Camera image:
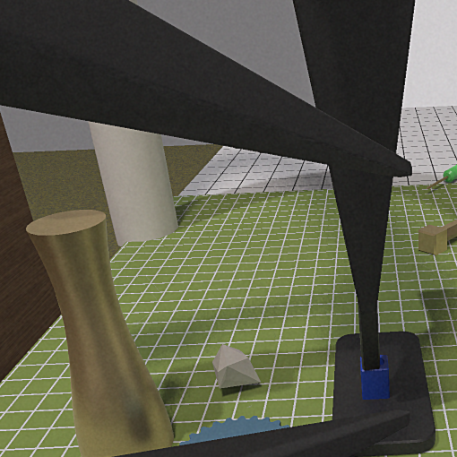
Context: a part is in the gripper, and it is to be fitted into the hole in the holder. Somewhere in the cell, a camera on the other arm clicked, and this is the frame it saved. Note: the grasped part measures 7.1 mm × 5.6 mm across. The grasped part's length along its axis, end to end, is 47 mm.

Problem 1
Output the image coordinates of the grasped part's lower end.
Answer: (371, 365)
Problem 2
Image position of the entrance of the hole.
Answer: (374, 362)
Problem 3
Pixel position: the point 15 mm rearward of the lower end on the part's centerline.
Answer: (369, 336)
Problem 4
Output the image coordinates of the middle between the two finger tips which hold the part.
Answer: (366, 305)
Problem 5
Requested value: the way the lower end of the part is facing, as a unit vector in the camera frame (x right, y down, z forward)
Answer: [0.04, 0.80, 0.60]
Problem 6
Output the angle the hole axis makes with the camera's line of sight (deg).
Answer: 57.2
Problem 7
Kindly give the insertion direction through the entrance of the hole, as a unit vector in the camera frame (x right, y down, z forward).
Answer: [0.04, 0.89, 0.45]
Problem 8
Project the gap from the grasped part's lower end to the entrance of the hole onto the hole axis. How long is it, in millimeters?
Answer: 0.6 mm
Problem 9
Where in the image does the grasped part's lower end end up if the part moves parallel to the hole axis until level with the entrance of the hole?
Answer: (371, 367)
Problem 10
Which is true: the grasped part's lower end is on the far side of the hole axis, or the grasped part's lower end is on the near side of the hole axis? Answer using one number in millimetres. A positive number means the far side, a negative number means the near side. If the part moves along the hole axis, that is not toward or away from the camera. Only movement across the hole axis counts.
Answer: -3.5
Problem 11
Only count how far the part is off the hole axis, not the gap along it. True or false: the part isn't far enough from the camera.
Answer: True
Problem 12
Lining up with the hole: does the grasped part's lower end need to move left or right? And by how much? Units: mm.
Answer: 1.3 mm right
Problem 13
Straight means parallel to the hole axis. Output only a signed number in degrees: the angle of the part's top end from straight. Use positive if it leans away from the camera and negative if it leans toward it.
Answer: -10.4
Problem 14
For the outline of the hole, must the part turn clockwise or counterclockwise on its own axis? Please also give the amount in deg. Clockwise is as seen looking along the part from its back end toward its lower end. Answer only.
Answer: 6.1 deg clockwise
